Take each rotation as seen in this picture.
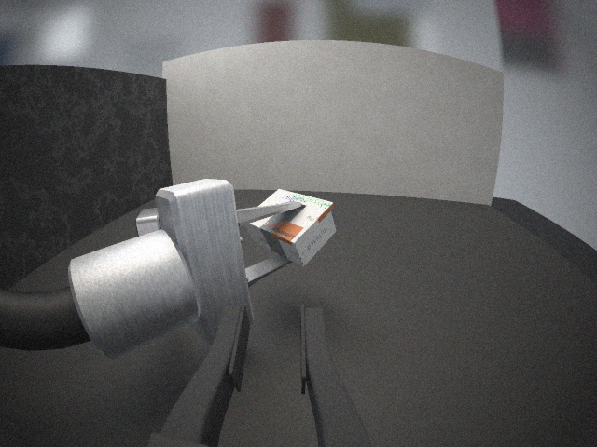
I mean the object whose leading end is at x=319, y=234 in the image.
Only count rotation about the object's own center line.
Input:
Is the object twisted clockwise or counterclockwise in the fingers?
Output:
counterclockwise
